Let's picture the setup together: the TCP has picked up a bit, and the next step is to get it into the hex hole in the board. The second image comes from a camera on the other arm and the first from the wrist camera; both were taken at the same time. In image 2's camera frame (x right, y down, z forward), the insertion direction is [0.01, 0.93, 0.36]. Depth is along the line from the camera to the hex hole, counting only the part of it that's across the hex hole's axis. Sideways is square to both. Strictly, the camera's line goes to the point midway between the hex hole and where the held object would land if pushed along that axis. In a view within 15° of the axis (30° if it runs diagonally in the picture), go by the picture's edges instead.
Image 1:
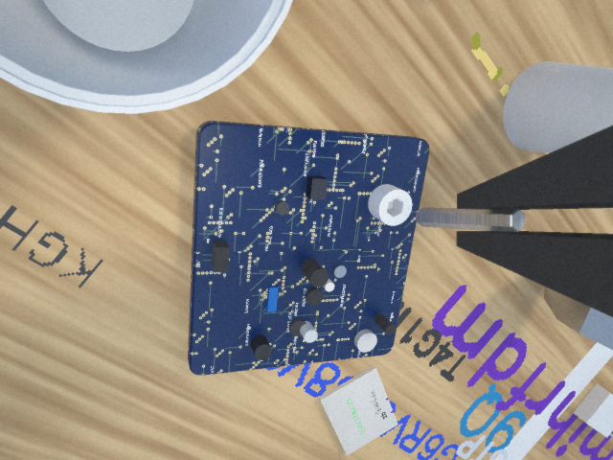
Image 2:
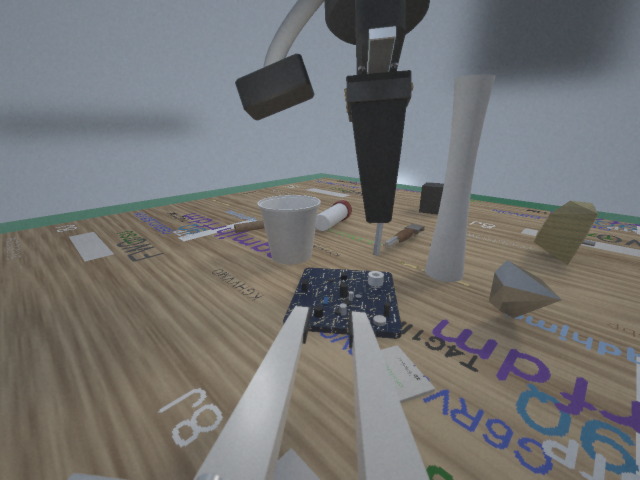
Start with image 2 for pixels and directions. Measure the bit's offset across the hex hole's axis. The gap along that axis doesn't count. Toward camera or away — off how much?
2 mm away from the camera.

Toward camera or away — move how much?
2 mm toward the camera.

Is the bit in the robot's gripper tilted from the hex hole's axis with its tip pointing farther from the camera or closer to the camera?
Closer

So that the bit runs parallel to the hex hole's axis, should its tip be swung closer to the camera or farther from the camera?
Farther
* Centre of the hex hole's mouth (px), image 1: (395, 207)
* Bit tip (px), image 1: (421, 217)
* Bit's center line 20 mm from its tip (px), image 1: (477, 219)
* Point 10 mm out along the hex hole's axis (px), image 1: (413, 217)
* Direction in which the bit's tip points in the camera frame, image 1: [-0.43, -0.05, 0.90]
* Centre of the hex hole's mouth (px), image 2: (376, 274)
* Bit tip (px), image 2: (375, 255)
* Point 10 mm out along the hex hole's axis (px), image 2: (376, 262)
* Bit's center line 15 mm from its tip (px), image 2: (378, 235)
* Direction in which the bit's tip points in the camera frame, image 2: [-0.11, 0.99, 0.11]
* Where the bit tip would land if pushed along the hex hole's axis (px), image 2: (374, 273)
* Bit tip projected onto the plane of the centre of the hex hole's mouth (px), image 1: (393, 202)

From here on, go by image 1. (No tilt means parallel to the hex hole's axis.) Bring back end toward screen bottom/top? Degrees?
Toward screen bottom, 16°

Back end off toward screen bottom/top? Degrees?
Toward screen top, 16°

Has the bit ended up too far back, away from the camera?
No

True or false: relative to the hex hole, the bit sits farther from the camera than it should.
False
